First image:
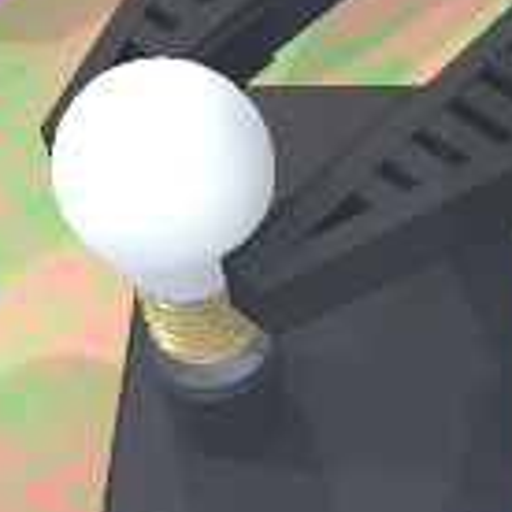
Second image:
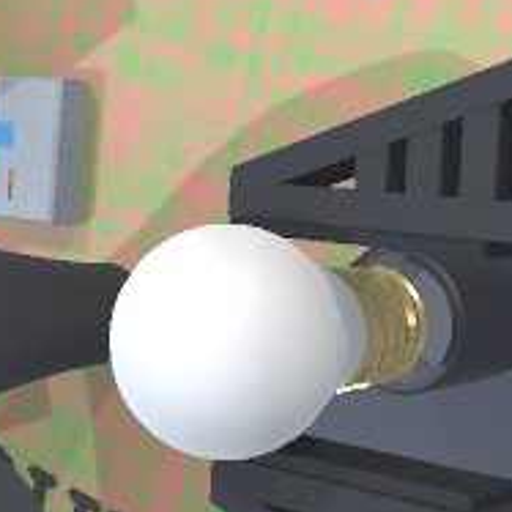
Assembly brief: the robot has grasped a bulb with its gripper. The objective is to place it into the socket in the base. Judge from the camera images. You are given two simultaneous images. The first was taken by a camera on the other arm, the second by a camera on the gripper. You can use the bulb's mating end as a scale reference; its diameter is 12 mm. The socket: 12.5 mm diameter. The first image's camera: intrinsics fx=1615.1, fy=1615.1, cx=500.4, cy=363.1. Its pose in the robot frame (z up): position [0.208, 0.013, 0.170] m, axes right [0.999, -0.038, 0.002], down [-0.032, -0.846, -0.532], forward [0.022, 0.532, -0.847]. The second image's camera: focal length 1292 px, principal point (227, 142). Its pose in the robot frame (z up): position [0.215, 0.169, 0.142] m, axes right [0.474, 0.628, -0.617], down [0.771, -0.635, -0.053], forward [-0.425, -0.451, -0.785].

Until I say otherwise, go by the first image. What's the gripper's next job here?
It's lined up and straight, so guide it straight in.

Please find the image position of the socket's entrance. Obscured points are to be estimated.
(211, 338)

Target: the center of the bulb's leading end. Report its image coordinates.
(206, 319)

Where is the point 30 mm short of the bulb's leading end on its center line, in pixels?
(154, 131)

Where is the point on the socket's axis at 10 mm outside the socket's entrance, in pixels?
(196, 284)

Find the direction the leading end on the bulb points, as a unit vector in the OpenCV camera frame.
[0.00, 0.53, 0.85]

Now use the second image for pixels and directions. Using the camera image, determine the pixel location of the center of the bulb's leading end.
(378, 323)

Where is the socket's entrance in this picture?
(397, 321)

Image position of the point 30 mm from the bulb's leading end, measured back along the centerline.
(187, 344)

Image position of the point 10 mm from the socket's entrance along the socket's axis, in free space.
(344, 327)

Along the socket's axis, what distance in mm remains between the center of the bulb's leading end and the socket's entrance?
3.8 mm

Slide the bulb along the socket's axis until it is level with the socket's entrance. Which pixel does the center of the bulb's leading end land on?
(397, 321)

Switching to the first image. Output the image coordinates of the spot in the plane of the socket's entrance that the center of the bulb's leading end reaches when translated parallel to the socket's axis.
(211, 338)
